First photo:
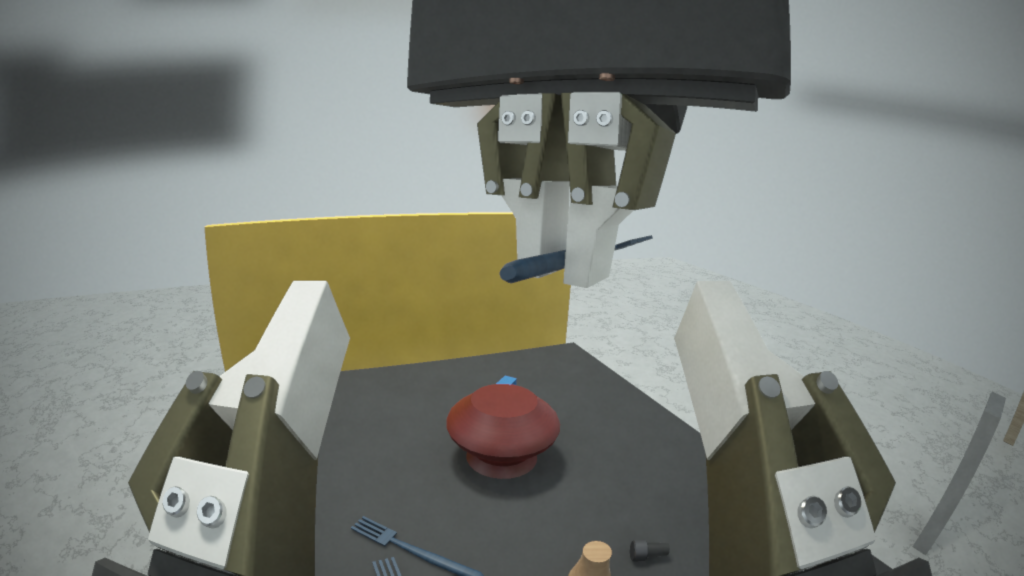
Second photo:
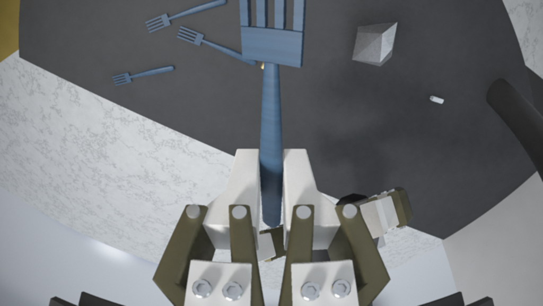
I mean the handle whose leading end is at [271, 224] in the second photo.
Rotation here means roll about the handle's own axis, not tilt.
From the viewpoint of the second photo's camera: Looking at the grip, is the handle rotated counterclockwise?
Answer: No
